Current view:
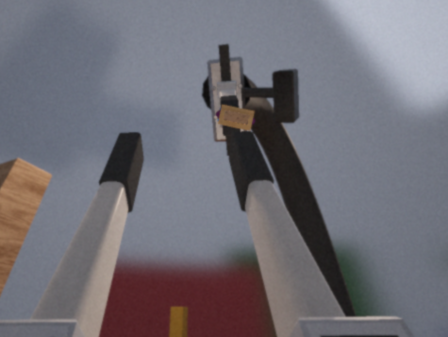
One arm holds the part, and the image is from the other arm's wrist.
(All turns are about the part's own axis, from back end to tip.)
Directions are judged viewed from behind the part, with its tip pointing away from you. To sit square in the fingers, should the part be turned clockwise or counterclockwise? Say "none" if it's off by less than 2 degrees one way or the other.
clockwise
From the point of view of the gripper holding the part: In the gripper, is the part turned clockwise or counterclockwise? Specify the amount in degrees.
16.1 degrees counterclockwise
